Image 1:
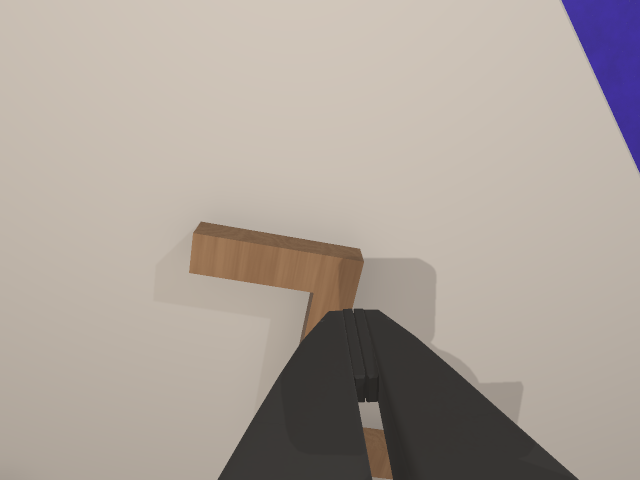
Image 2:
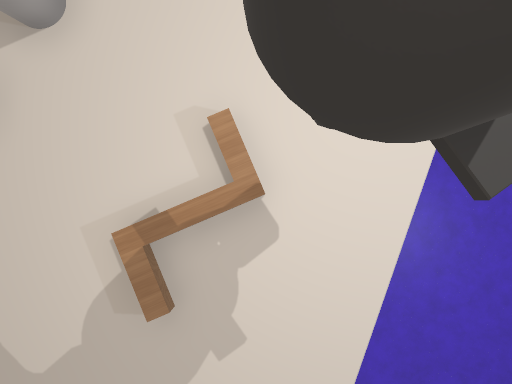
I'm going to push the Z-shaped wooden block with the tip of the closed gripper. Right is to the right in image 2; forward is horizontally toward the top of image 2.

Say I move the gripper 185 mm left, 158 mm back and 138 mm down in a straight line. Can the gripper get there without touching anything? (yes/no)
yes
